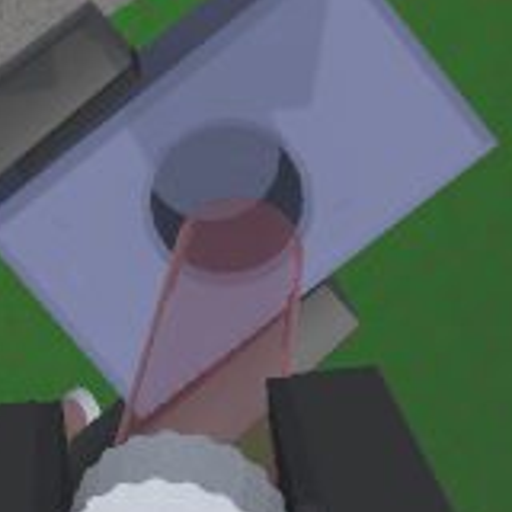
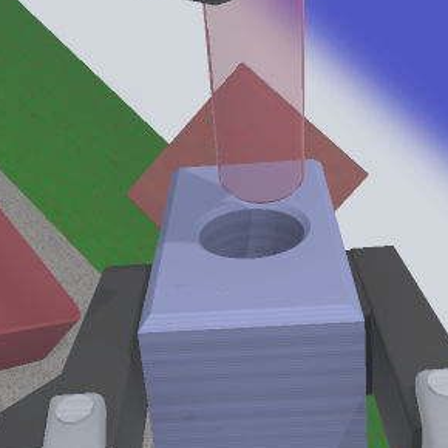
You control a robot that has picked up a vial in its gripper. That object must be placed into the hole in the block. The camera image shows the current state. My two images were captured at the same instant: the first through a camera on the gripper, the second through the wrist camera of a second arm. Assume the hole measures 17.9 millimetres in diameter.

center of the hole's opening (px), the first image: (227, 203)
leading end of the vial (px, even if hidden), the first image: (240, 250)
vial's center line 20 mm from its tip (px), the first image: (219, 347)
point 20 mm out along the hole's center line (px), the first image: (245, 256)
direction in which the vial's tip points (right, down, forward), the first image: [0.17, -0.34, 0.92]
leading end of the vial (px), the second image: (261, 177)
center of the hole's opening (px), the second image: (250, 227)
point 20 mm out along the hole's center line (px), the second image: (242, 116)
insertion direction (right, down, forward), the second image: [0.08, 0.95, 0.31]
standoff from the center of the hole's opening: 9.7 mm
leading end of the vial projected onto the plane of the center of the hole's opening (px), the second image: (265, 229)
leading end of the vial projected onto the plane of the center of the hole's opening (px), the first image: (232, 225)
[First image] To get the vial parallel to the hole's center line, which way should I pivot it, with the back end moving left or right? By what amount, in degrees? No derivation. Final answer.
right, 14°
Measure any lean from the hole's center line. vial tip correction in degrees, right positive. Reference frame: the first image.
-14
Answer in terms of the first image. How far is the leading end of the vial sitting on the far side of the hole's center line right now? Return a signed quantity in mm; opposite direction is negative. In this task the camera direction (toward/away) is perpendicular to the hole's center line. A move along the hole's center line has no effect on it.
2.7
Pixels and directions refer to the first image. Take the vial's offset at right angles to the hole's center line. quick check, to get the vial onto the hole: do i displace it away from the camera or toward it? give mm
toward the camera, 2.7 mm
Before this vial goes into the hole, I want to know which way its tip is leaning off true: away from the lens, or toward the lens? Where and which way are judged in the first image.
Toward the lens
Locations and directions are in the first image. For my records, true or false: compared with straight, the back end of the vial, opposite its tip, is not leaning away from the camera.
False
